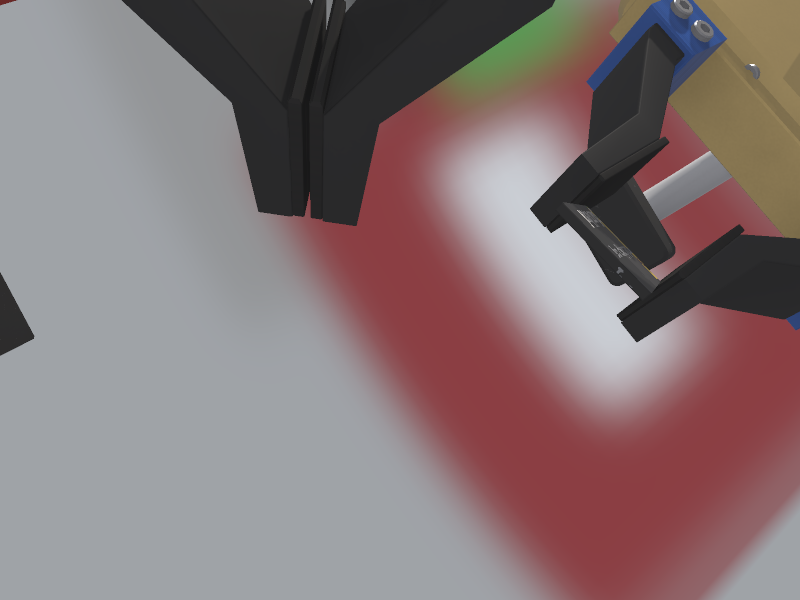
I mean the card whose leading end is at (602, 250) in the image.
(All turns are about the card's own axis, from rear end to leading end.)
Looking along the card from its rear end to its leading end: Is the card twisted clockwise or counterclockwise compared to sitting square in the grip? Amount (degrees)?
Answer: clockwise, 5 degrees

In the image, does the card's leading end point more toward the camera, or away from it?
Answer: toward

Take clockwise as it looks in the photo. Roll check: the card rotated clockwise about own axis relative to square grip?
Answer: no

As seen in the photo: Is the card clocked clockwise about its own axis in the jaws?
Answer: no
